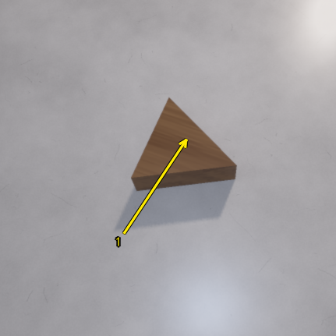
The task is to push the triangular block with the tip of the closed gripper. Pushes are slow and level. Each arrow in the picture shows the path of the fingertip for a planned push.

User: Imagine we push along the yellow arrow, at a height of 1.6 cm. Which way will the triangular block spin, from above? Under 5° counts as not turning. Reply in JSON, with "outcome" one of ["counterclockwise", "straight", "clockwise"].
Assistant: {"outcome": "clockwise"}
